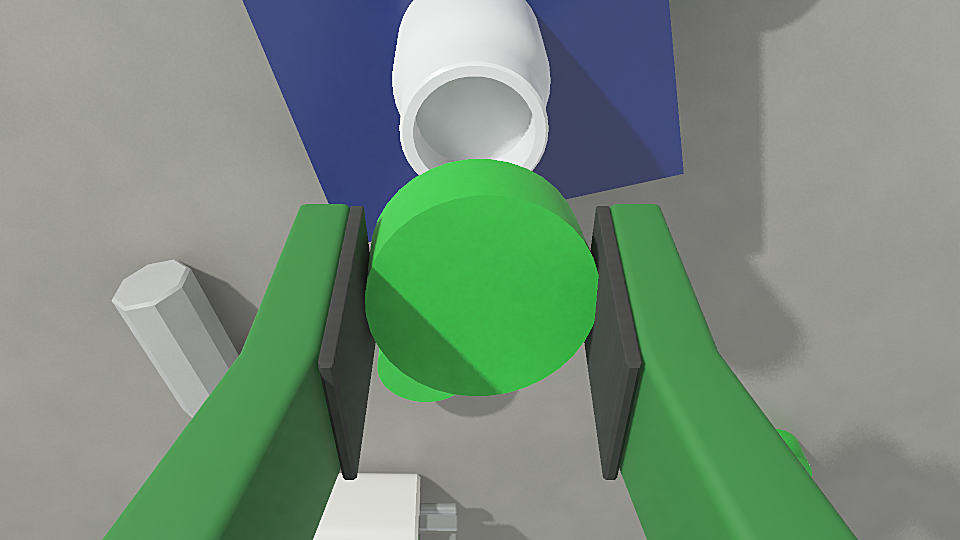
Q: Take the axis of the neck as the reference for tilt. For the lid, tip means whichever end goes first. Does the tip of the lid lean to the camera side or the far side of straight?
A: It leans to the far side, by 7.4°.
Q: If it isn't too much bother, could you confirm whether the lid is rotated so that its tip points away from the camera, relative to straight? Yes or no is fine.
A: Yes
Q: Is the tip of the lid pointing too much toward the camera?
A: No
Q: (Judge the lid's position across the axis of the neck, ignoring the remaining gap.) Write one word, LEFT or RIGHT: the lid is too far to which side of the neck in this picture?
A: LEFT
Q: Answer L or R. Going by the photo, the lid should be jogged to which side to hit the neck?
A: R
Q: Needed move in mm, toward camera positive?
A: 5 mm
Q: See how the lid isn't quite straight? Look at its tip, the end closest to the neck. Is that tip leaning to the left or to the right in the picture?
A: Left
